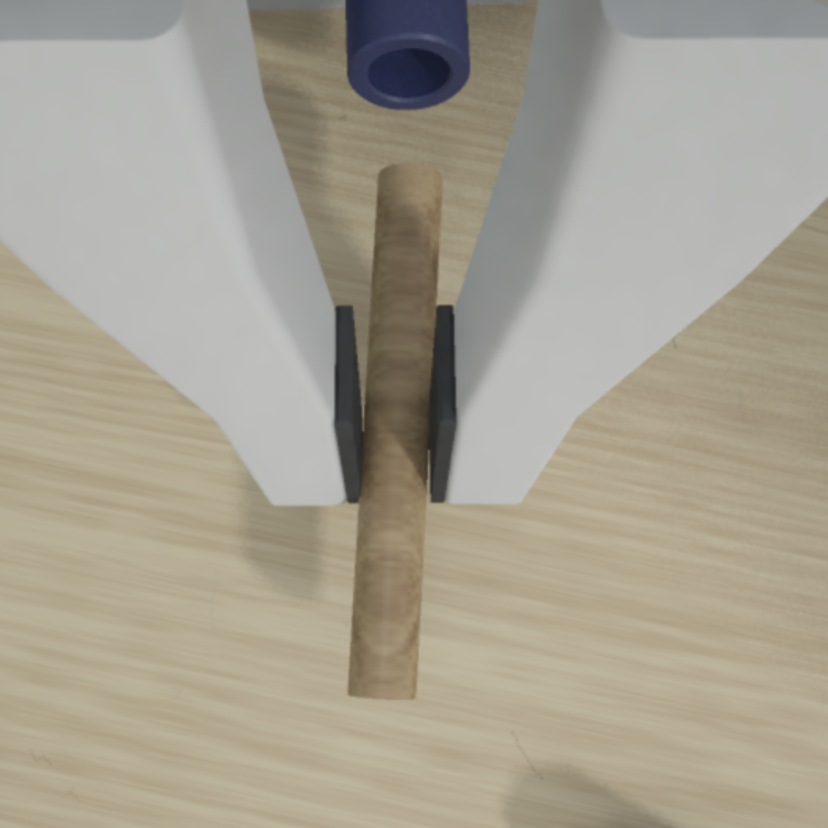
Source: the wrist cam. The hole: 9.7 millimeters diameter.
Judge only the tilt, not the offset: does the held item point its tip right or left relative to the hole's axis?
Right
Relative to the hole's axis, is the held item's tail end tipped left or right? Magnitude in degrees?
Left, 5.0 degrees
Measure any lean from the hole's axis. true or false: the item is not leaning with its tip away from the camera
true
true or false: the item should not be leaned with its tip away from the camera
false
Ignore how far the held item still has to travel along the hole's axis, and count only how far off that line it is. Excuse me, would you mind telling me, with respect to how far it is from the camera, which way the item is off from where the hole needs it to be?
Too far from the camera
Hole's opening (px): (408, 76)
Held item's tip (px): (410, 178)
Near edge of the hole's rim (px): (407, 50)
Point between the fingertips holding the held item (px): (395, 454)
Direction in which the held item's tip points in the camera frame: [0.05, -0.99, 0.11]
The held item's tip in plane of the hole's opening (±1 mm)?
No
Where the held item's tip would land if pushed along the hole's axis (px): (407, 99)
